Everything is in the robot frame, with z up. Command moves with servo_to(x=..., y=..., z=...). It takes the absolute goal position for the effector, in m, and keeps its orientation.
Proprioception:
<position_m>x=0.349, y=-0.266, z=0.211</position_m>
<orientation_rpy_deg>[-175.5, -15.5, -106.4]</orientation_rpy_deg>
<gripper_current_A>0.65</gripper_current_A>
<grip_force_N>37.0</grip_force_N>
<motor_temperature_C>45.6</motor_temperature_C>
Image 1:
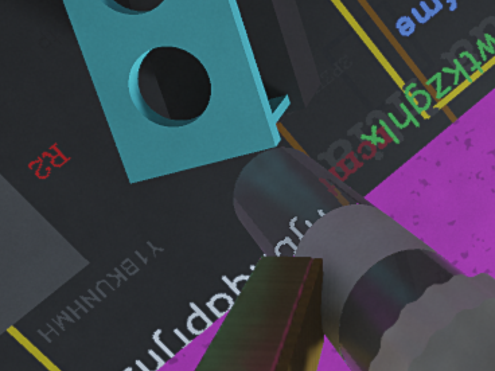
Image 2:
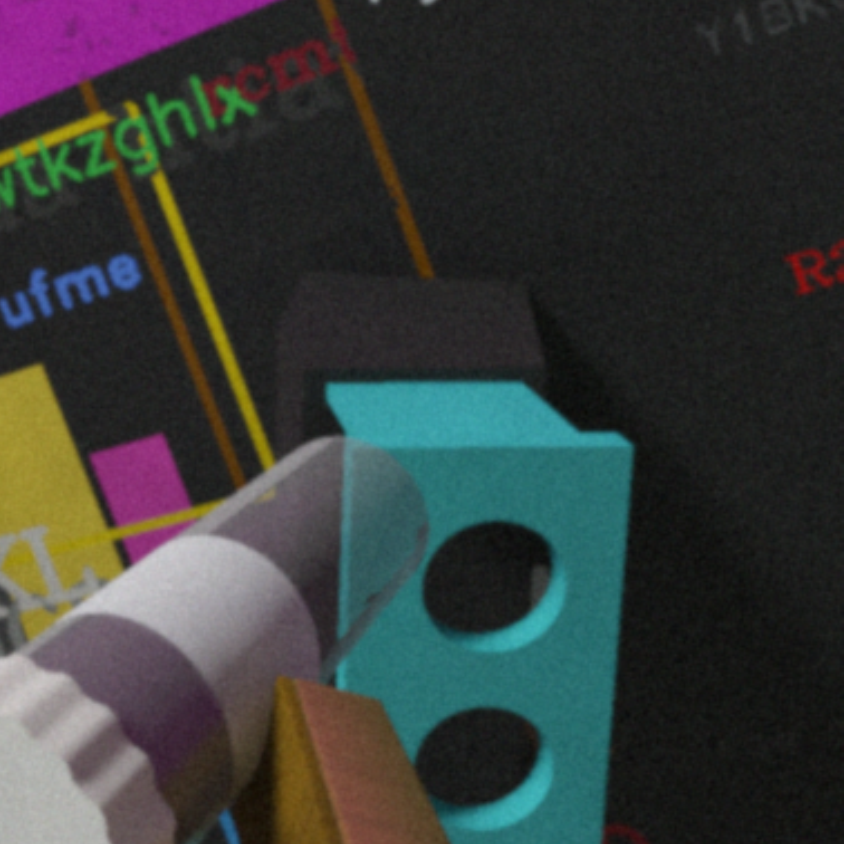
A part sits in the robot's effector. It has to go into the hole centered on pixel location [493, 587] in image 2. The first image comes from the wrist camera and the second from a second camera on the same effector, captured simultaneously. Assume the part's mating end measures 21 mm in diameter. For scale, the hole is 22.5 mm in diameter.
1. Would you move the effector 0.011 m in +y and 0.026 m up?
servo_to(x=0.349, y=-0.255, z=0.237)
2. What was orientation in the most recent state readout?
[-175.5, -15.5, -106.4]
